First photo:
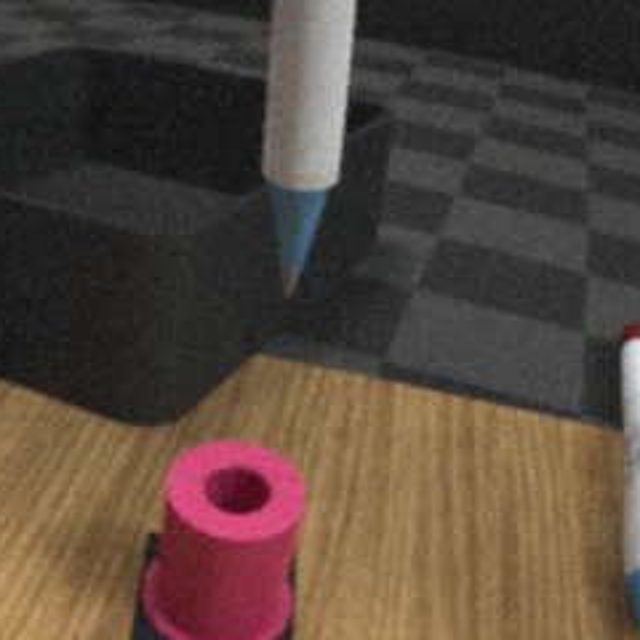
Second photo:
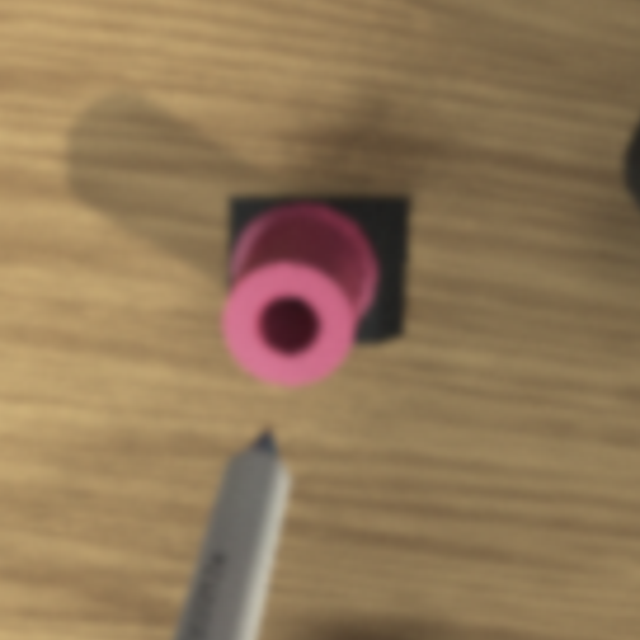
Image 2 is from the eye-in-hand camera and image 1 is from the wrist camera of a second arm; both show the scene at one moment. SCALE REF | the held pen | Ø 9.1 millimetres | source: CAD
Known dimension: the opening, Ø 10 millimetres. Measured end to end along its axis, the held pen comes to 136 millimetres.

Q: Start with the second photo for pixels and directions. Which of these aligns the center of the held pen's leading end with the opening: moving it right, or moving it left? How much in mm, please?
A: 1.5 mm left
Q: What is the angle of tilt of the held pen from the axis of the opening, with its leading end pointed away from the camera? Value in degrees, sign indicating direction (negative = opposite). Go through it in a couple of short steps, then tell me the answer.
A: Leading end at x=268, y=429
50 mm back along its center line: x=227, y=588
If it were straight, that would be at x=221, y=601
The difference has a component of 14.8 px towards the camera
At about 7.11 px/mm, that's 14.8 / 7.11 = 2.1 mm
Its tail end leans asin(2.1 / 50) = 2° that way, so its leading end points away from the camera
Answer: 2
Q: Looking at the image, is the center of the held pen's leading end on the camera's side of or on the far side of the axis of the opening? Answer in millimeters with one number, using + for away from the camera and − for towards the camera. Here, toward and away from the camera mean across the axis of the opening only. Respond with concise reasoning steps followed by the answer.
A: The second photo: leading end at x=268, y=429, opening at x=288, y=325
The first photo: leading end at x=287, y=294, opening at x=236, y=488
Let g be the gap along the axis, d the offset away from the second photo's camera, and s the offset to the right in the second photo
s ≈ 1.5 mm
In the second photo it looks 15.3 mm out along the axis: 0.38 g + 0.92 d - 0.01 s = 15.3
In the first photo it looks 25.6 mm out along the axis: 0.72 g - 0.12 d + 0.68 s = 25.6
Solving: g = 34.5 mm, d = 2.4 mm
Answer: 2.4
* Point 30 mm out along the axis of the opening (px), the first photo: x=263, y=324
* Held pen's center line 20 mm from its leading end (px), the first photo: x=301, y=154
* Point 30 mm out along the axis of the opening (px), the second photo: x=266, y=400
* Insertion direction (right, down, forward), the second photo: [0.06, -0.52, 0.85]
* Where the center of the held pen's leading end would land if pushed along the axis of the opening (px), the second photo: x=293, y=340
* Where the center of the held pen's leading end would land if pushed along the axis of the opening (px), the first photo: x=254, y=486
